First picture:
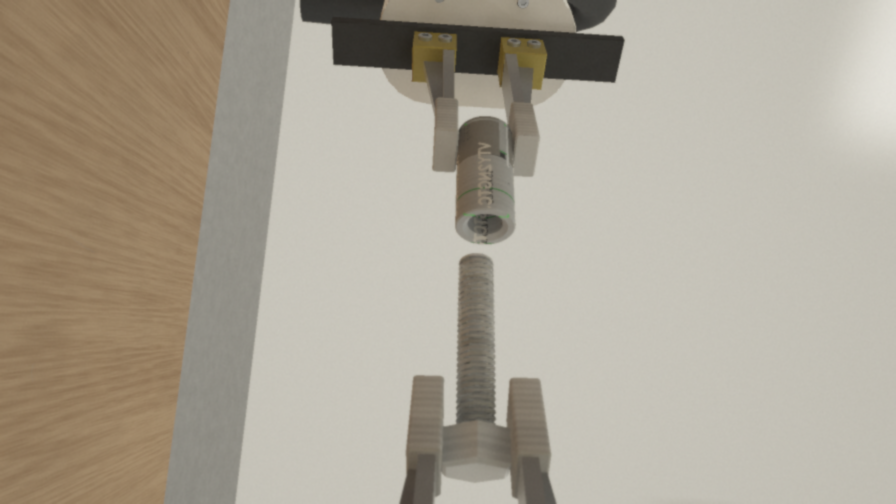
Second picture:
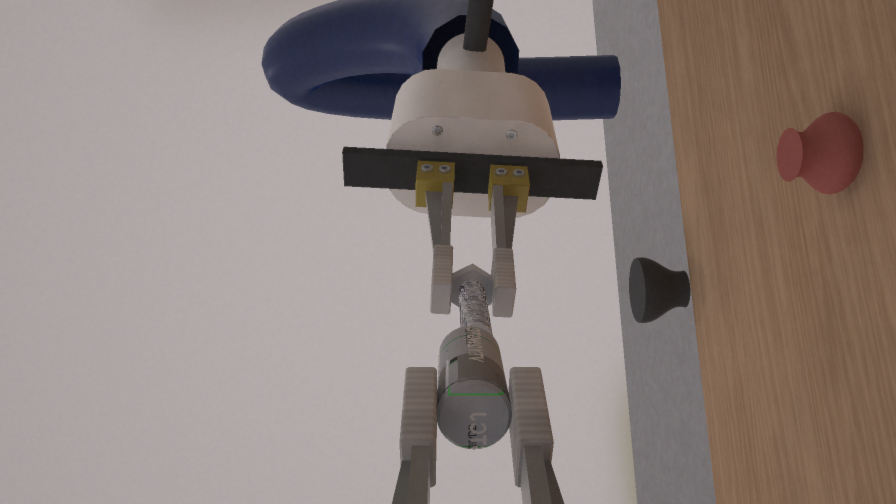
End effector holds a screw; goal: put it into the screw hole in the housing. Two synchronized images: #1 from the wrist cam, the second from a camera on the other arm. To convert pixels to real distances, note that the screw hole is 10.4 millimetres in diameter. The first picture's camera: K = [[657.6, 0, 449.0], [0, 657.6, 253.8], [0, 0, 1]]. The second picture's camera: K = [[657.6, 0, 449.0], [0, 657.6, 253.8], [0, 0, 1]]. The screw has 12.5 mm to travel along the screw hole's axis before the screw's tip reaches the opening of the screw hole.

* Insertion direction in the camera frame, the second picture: [0.00, 0.23, -0.97]
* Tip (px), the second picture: x=477, y=337
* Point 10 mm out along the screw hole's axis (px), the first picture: x=485, y=256
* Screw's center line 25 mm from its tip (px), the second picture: x=474, y=311

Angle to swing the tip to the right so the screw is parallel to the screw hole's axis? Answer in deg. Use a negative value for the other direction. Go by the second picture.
0
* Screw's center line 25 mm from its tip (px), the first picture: x=476, y=342

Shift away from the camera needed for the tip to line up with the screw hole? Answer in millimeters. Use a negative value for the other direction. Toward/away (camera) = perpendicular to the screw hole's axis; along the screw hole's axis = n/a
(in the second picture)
0.3
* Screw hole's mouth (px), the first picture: x=485, y=227
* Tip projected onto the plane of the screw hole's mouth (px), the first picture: x=476, y=226
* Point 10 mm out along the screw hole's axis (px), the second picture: x=468, y=342
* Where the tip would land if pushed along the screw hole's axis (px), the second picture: x=478, y=352
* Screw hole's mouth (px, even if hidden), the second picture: x=469, y=354
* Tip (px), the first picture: x=476, y=262
